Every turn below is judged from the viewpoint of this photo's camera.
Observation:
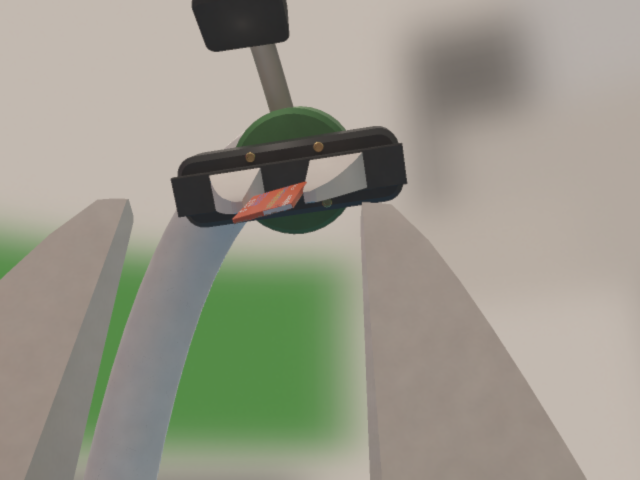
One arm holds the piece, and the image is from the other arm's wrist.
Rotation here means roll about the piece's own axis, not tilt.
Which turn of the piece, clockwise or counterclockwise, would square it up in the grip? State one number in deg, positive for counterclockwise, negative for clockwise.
-9
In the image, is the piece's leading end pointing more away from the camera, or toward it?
toward
